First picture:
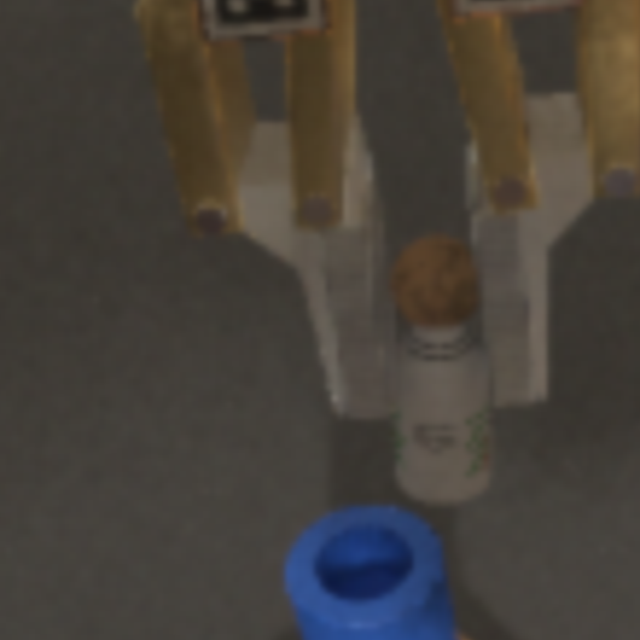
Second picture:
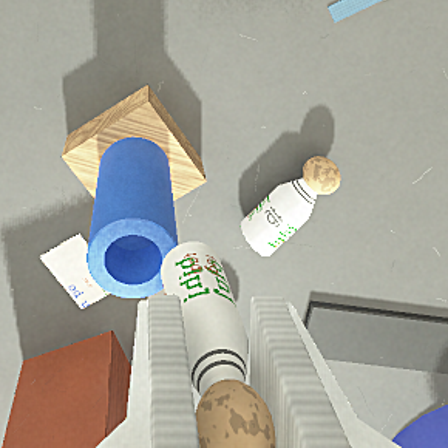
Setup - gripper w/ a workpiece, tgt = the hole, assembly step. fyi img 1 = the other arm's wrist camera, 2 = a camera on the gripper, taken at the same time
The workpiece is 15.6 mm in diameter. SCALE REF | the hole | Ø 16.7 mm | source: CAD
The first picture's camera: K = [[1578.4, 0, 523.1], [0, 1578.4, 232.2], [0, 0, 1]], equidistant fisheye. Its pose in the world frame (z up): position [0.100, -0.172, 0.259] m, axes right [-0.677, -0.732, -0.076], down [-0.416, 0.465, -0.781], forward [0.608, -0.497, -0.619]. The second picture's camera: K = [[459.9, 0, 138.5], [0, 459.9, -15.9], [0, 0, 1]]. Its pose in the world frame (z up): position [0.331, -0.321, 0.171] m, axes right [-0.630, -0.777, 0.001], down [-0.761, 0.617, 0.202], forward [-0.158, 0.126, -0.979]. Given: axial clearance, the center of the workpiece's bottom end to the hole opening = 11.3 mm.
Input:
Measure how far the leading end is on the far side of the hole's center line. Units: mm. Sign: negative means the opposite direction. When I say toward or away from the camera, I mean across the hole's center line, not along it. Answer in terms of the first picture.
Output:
+5.9
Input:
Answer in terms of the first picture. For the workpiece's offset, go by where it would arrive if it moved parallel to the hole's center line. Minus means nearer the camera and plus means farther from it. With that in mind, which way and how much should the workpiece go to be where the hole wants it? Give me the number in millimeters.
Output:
-5.9 mm
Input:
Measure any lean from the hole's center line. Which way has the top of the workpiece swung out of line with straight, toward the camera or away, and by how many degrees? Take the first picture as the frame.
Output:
Away from the camera, 4°
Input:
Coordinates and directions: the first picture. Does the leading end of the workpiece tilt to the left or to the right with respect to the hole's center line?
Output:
left
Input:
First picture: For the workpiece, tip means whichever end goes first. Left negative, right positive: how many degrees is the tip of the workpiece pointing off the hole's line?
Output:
-5°
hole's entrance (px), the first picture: [363, 562]
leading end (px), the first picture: [443, 473]
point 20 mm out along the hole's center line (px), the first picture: [345, 481]
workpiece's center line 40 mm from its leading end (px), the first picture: [437, 275]
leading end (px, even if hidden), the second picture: [190, 268]
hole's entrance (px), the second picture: [133, 260]
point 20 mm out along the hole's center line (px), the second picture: [132, 325]
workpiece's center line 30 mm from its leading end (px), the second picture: [221, 383]
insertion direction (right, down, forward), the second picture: [0.00, -0.20, 0.98]
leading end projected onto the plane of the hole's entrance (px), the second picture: [186, 235]
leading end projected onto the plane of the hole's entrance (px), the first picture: [451, 518]
